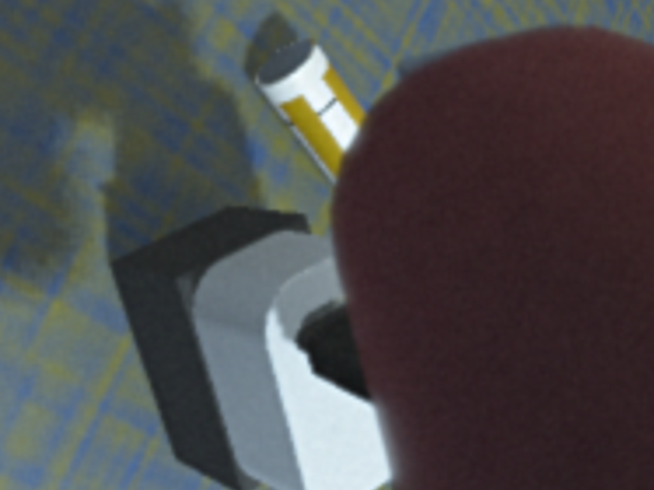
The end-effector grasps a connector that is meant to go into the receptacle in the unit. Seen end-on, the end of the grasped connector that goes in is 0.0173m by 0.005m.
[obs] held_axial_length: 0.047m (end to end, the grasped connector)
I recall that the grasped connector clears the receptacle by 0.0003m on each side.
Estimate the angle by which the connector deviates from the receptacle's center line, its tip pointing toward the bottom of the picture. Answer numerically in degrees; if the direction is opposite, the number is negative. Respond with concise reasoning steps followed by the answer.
Tip at [329, 324]
10 mm back along its center line: [361, 338]
If it were straight, that would be at [365, 333]
The difference has a component of 5.2 px toward the bottom of the picture
At about 5.43 px/mm, that's 5.2 / 5.43 = 1.0 mm
Its back end leans asin(1.0 / 10) = 6° that way, so its tip points toward the top of the picture
So: -6
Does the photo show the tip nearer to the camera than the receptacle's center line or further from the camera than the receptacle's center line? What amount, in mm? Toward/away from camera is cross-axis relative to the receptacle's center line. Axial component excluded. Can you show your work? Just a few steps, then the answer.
Tip at [329, 324], receptacle at [337, 317]
Gap along the axis ≈ 2.0 mm
Pushed straight in, it lands at [322, 322]
Its miss has a component of 13.1 px nearer to the camera
Scale that way ≈ 3.69 px/mm
Offset = 13.1 / 3.69 = 3.6 mm
So: nearer, 3.6 mm
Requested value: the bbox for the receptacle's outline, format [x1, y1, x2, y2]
[304, 290, 368, 344]
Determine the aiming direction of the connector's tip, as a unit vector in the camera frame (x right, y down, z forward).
[-0.48, -0.30, 0.82]
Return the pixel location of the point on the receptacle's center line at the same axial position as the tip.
[344, 318]
